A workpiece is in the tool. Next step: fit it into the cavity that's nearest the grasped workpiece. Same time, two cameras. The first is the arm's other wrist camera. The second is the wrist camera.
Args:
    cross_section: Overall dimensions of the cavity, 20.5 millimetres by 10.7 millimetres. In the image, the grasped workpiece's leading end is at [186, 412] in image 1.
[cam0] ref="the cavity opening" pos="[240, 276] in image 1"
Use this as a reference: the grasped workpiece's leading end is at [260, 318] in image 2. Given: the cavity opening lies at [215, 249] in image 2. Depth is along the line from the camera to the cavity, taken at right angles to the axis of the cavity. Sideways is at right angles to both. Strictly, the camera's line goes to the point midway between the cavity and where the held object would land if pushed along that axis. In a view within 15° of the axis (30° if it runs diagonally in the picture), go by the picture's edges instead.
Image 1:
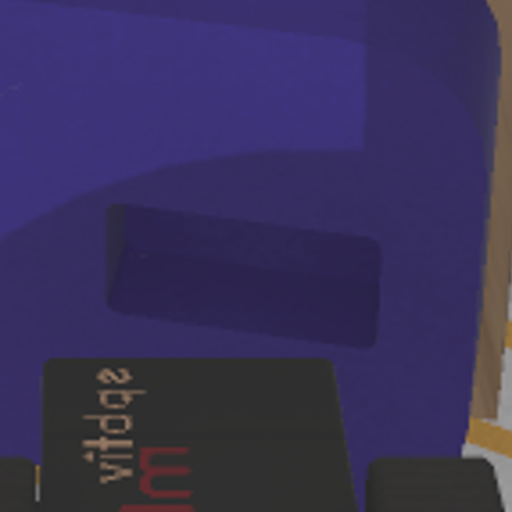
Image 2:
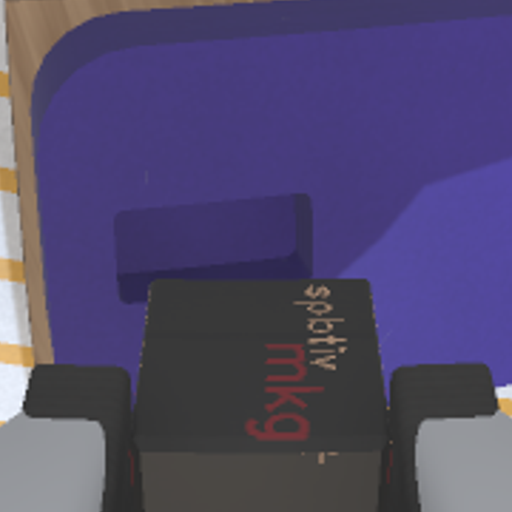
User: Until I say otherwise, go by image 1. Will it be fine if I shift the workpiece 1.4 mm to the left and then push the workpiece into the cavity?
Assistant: Not yet. That move goes the wrong way. Tilt the workpiece's back end 11° to the left and 11° away from the viewer, pivoting on its leading end. Move the workpiece 1.4 mm to the right. Then slide it straight in.
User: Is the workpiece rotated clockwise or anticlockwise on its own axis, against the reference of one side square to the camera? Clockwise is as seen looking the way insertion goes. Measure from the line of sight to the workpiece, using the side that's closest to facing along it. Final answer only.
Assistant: Clockwise
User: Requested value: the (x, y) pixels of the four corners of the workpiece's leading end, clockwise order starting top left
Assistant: [55, 361], [320, 361], [316, 463], [55, 463]
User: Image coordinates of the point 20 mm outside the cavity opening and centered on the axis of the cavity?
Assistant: [192, 475]
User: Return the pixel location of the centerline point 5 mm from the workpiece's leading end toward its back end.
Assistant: [190, 458]
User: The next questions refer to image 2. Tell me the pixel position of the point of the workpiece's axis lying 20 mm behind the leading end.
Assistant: [260, 463]
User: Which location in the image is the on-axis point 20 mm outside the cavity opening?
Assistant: [258, 340]
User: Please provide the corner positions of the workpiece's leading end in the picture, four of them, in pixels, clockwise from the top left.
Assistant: [160, 281], [360, 280], [357, 351], [163, 352]
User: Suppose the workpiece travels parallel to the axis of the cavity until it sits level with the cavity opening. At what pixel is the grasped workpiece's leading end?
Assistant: [228, 252]
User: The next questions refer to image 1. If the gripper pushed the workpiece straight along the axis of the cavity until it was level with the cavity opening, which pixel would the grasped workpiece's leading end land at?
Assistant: [223, 268]
